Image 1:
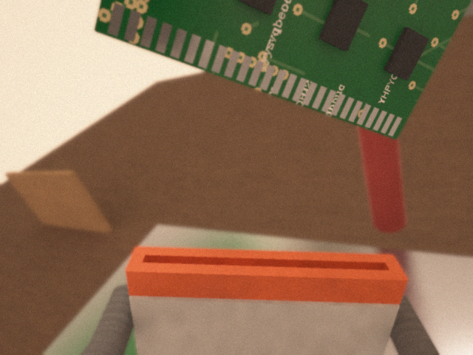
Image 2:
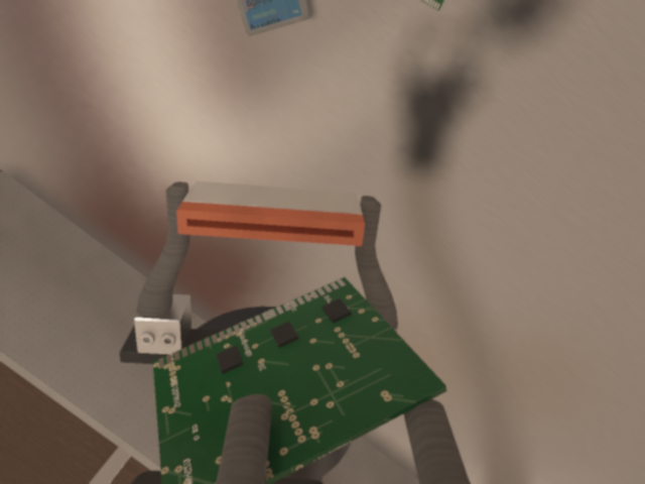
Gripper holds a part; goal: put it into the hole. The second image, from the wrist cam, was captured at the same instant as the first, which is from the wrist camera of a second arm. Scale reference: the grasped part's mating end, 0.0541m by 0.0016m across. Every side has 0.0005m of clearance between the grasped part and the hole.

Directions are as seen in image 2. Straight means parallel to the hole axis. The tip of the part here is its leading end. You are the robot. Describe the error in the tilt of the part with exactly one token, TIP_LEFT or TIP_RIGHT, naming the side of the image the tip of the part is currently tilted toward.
TIP_LEFT
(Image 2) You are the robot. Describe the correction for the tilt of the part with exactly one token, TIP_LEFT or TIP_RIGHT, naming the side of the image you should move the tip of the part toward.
TIP_RIGHT
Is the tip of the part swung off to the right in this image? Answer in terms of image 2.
No.
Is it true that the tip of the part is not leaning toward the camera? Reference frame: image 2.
Yes
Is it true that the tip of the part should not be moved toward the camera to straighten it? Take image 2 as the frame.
No
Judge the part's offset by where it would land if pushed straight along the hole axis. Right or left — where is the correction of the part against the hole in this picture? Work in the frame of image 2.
Right
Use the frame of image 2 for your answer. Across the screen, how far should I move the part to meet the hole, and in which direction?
1 mm to the right
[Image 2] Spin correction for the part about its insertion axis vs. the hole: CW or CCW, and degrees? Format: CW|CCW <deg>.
CW 20
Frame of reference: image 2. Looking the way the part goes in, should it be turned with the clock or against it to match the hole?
With it
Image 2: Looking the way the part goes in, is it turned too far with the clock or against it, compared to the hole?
Against it
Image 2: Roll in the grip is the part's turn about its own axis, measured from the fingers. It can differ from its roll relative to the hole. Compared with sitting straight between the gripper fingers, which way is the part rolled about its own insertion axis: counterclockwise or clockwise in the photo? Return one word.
counterclockwise
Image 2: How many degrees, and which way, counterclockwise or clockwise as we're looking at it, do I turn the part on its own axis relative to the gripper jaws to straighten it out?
18 degrees clockwise
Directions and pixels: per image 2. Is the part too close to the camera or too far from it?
Too far
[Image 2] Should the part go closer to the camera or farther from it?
Closer
